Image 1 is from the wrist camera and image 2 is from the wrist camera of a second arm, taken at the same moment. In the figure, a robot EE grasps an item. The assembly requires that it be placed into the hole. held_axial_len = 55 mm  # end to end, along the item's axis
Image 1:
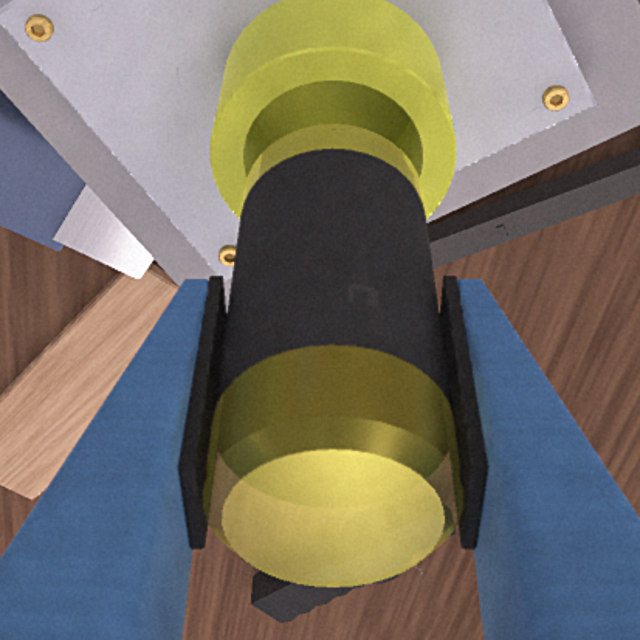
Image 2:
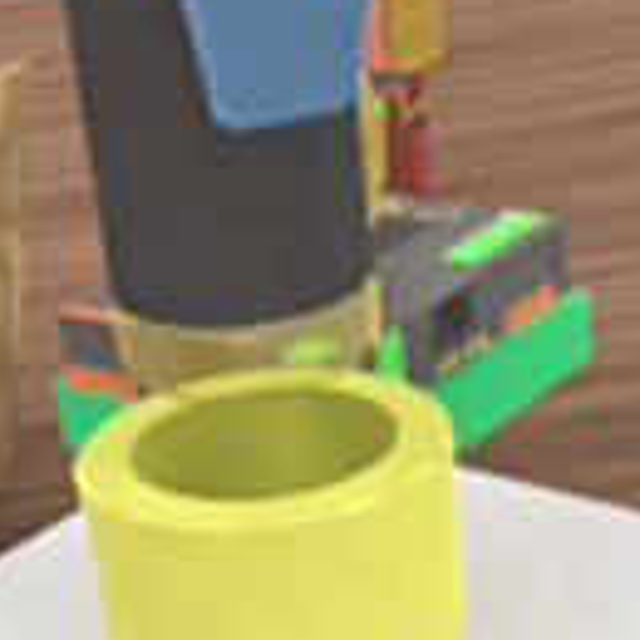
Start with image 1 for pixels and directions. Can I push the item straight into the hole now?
Yes. It's lined up and straight, so push it straight in.
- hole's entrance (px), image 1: [333, 160]
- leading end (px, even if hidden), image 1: [333, 192]
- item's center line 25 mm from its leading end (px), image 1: [333, 311]
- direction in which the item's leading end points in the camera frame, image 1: [0.00, -0.58, 0.81]
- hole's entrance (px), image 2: [263, 441]
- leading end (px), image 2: [252, 360]
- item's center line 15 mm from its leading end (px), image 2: [233, 207]
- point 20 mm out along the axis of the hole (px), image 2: [237, 243]
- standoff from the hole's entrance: 8.5 mm
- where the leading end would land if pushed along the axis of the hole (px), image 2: [263, 441]
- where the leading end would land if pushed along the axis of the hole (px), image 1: [333, 160]

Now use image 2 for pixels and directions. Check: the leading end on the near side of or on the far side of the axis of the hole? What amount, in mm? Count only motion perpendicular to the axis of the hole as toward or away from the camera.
0.0 mm
